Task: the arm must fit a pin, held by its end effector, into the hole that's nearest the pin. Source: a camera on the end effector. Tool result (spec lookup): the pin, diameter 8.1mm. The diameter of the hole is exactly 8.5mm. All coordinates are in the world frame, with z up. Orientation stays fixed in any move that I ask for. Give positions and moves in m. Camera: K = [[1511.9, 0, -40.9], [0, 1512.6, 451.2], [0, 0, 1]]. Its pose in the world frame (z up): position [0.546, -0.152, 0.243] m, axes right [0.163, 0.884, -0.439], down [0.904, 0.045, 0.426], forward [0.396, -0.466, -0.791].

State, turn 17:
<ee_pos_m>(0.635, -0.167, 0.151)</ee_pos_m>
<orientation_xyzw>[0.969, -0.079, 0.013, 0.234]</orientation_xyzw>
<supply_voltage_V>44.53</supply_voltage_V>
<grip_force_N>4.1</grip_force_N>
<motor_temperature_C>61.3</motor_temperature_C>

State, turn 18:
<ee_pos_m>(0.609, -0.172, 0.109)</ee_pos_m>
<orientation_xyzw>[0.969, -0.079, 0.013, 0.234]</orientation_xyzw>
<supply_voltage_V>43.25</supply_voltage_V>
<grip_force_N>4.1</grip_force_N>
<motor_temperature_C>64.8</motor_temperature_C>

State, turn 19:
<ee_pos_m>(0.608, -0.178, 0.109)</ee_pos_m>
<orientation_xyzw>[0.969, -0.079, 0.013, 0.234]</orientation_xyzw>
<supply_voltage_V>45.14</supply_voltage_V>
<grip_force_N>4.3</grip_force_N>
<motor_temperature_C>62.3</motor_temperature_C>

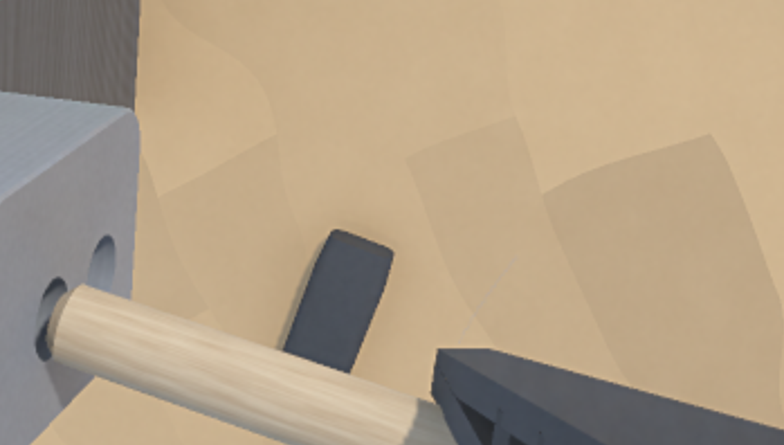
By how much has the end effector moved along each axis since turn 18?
(-0.001, -0.006, 0.000)

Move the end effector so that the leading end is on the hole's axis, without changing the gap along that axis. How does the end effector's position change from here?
(0.000, 0.000, 0.000)
